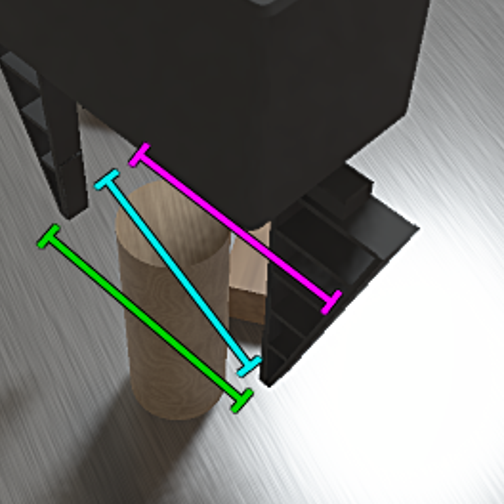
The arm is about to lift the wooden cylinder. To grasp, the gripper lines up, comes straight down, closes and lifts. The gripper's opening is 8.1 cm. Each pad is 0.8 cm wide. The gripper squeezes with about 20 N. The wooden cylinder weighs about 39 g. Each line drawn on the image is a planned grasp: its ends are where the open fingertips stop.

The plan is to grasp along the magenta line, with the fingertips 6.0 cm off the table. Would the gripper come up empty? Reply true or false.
true
